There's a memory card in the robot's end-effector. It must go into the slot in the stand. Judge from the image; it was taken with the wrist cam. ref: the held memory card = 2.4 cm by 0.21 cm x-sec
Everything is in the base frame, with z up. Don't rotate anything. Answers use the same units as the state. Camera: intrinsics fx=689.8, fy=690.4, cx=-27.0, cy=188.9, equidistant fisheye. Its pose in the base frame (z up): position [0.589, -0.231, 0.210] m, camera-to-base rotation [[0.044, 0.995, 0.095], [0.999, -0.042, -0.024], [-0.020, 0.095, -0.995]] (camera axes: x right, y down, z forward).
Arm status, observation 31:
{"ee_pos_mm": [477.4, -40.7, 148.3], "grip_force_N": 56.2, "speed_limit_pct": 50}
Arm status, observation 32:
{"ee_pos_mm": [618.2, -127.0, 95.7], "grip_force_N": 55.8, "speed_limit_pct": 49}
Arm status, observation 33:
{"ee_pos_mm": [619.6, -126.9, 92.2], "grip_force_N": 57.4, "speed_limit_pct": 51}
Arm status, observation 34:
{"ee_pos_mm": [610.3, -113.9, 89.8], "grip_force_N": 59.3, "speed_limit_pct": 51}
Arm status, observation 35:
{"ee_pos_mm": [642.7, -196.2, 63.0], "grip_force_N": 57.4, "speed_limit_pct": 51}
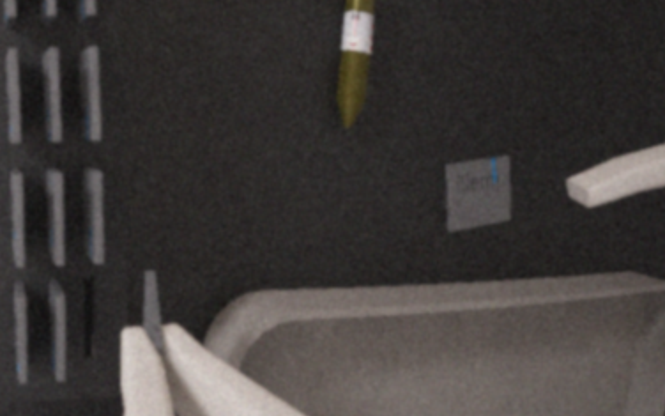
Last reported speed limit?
51%
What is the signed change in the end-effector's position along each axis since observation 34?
[32.4, -82.3, -26.8]
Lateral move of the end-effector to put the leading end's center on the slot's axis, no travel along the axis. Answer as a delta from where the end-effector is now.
[8.6, -11.9, 0.0]
